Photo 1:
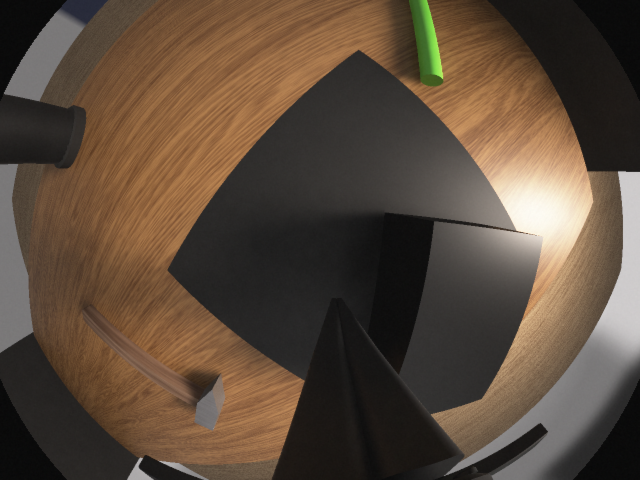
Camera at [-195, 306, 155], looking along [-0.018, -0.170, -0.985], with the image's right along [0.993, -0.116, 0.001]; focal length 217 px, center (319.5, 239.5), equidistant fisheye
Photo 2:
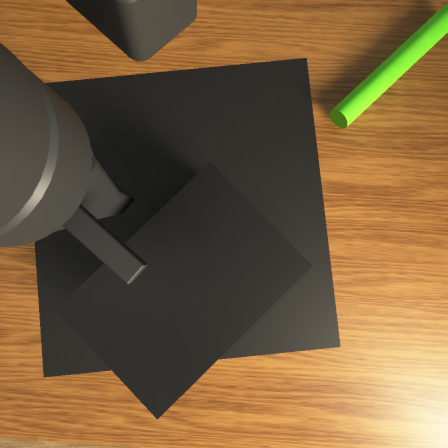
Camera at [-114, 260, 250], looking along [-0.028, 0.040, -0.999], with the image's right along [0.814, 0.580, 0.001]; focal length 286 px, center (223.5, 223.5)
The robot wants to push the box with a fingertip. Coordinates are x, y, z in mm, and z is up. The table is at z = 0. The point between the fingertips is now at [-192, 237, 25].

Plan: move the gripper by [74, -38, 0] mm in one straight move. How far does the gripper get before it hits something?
About 22 mm

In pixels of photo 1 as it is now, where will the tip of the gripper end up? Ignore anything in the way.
[432, 332]

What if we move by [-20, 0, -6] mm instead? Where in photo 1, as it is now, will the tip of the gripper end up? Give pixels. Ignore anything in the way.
[307, 305]

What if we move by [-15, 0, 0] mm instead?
[313, 309]

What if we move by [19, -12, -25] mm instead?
[359, 302]

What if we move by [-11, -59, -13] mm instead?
[328, 360]

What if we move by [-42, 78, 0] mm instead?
[254, 195]

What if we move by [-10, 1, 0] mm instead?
[320, 306]
